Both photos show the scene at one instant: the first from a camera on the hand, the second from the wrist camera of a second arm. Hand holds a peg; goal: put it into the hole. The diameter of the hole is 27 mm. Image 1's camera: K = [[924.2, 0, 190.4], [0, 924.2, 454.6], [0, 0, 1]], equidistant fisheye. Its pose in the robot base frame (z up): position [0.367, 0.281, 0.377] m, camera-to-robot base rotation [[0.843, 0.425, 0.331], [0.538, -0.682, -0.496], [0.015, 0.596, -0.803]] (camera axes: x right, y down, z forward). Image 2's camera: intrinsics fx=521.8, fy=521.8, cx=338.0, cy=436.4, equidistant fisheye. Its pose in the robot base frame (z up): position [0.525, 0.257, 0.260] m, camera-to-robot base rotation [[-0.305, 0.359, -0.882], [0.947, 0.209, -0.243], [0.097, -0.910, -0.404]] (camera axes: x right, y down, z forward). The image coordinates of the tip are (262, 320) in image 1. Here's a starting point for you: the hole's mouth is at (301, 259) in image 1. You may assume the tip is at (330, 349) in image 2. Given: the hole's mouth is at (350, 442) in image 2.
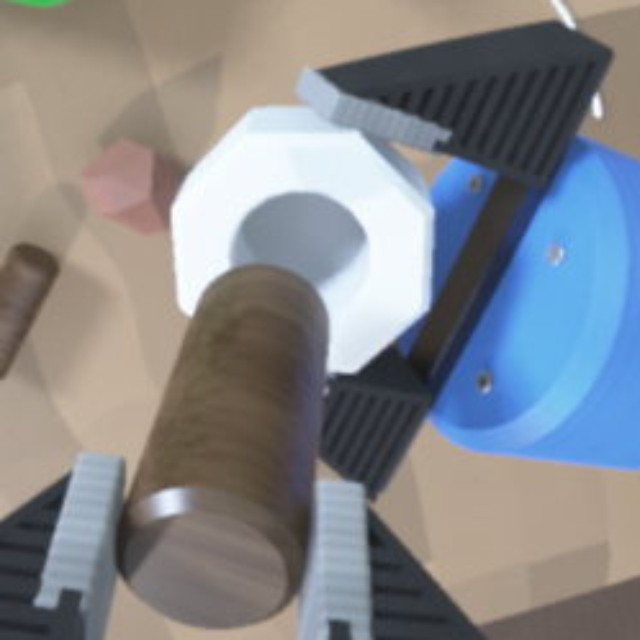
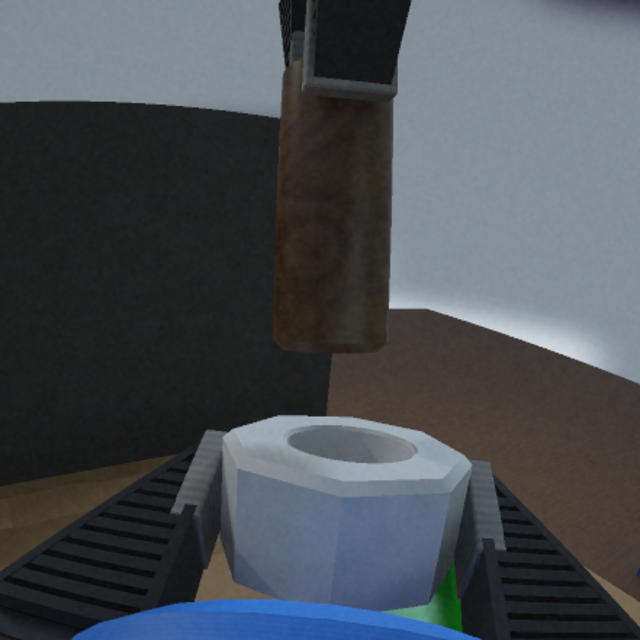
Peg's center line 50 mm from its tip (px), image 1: (221, 503)
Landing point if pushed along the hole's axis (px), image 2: (321, 433)
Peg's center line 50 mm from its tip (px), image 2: (336, 124)

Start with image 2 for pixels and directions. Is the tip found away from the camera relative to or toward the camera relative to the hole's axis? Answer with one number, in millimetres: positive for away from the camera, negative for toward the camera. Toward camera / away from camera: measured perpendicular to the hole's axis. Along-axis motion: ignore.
4
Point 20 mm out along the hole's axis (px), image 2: (361, 348)

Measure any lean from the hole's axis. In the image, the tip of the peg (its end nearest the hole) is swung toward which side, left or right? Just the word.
right
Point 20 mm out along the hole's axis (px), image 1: (298, 301)
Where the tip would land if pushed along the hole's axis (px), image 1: (269, 280)

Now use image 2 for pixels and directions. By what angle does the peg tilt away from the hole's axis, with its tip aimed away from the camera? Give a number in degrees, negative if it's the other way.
-1

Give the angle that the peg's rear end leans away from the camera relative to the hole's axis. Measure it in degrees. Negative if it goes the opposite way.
1
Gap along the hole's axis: 19 mm
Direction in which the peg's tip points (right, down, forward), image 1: [0.17, -0.60, 0.78]

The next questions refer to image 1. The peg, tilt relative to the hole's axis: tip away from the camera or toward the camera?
Toward

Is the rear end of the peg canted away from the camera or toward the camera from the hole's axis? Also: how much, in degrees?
Away, 4°
